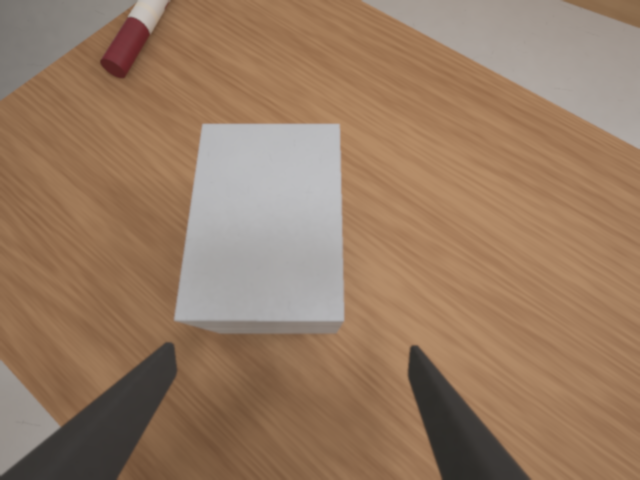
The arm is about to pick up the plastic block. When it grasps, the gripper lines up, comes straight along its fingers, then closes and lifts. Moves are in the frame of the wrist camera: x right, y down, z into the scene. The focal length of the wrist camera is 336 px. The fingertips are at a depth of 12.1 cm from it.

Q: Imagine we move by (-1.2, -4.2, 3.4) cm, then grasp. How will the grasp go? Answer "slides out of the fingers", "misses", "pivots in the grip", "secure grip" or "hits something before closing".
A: secure grip
